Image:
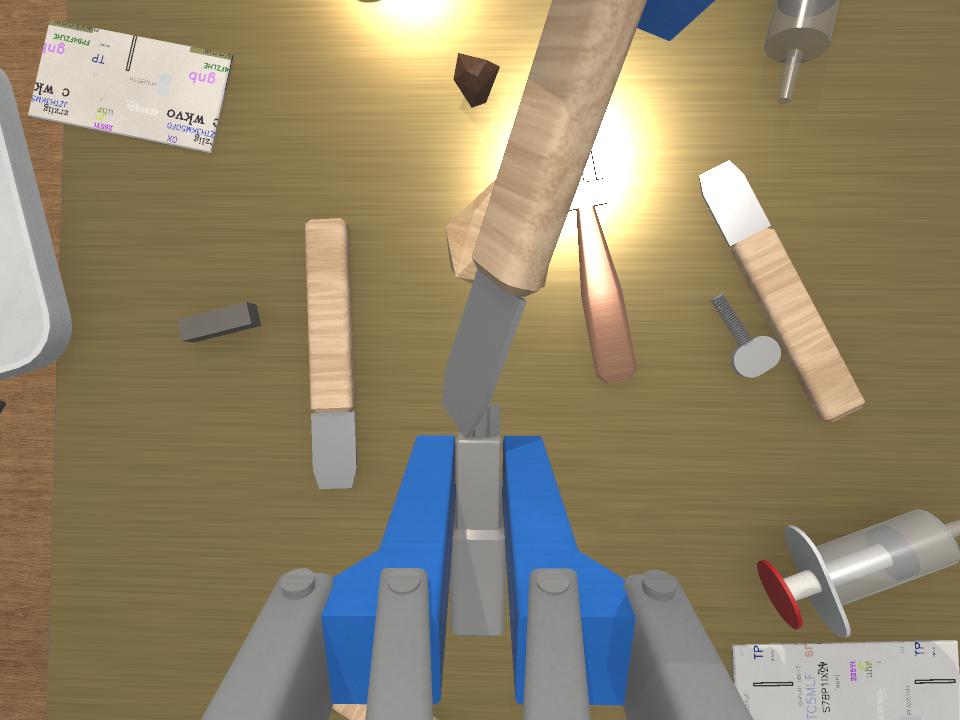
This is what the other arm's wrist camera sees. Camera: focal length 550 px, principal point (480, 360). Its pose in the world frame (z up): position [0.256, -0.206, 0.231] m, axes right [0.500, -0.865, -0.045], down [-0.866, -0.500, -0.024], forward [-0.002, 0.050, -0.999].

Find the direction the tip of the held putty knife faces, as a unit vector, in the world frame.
[-0.91, -0.16, -0.37]

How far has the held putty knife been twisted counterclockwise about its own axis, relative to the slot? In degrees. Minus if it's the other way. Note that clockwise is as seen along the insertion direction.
28.9

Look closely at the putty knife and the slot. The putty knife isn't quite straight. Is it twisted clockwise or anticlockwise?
anticlockwise

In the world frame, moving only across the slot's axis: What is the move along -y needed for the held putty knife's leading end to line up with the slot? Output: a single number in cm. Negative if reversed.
0.38

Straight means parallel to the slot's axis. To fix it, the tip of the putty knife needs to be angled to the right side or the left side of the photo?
It needs to be angled to the right side.

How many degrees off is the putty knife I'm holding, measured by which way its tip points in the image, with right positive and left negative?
-17.1°

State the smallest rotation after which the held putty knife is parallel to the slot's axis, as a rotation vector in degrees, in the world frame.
[-8, 5, 17]

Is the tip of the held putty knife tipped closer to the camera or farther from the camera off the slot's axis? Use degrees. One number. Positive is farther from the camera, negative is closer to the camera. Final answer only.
9.4

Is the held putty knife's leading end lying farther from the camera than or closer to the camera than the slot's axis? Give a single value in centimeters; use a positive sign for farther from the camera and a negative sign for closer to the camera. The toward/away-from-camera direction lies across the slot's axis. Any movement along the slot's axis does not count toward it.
-0.59

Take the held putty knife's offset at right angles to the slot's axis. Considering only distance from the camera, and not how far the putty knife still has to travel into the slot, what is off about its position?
It is too close to the camera

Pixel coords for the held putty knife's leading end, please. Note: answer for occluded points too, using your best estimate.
(454, 419)

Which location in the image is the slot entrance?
(480, 419)

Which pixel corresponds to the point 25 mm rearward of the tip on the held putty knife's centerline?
(490, 313)

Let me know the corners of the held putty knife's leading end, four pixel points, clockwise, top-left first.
(441, 403), (444, 403), (468, 438), (465, 438)

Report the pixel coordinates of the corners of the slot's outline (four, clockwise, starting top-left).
(475, 405), (486, 406), (485, 435), (472, 435)

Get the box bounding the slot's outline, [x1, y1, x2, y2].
[472, 405, 486, 435]

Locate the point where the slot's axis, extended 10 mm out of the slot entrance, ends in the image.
(480, 376)

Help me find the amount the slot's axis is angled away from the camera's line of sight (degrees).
70.4

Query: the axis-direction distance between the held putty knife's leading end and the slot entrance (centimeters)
0.21

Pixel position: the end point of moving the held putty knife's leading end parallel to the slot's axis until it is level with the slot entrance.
(454, 428)

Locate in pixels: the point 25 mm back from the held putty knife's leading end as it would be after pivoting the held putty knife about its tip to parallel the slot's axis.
(453, 303)
